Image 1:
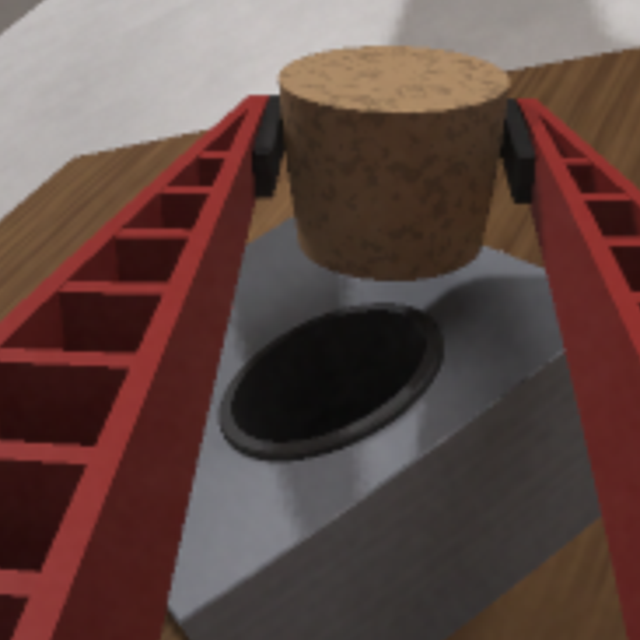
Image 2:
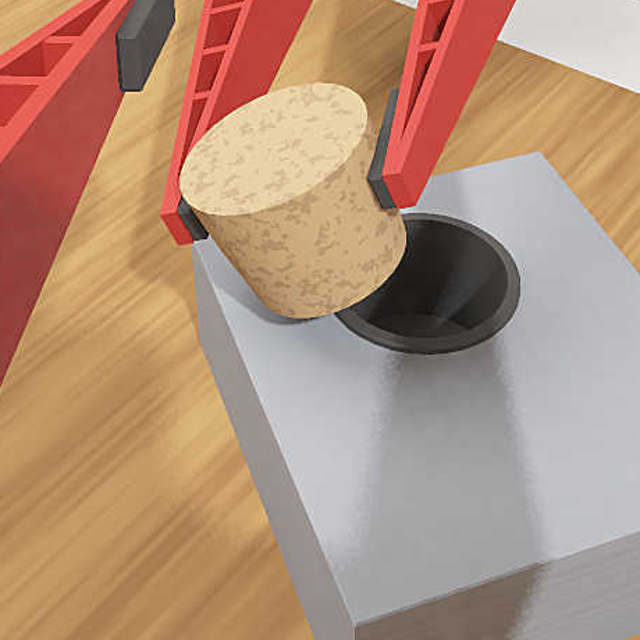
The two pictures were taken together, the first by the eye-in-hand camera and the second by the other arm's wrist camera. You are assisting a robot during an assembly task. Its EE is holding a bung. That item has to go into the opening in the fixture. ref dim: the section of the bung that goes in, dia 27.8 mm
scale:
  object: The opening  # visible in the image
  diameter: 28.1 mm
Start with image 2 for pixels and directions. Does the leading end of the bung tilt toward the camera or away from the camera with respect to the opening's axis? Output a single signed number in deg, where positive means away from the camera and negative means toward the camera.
-1.5
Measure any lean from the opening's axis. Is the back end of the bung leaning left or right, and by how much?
Left, 21.7°
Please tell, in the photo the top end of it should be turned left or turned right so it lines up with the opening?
right
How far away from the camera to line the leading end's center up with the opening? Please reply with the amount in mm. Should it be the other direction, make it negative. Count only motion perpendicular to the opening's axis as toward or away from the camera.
8.1
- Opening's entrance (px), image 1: (326, 372)
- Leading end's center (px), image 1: (390, 239)
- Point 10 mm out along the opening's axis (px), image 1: (298, 311)
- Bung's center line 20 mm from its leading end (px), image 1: (393, 96)
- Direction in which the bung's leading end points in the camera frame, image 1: [0.00, 0.92, 0.40]
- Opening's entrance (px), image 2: (421, 275)
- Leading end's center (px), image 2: (330, 258)
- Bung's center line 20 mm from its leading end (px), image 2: (279, 160)
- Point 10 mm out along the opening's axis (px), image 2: (424, 229)
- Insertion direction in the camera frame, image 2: [0.00, 0.81, 0.59]
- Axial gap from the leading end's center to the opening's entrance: 10.6 mm
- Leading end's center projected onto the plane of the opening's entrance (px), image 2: (330, 307)
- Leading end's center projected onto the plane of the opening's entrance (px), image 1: (417, 303)
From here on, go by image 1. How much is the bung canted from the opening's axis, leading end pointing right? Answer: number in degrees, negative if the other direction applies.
-21.6
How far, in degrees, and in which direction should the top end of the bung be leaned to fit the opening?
21.6° to the left
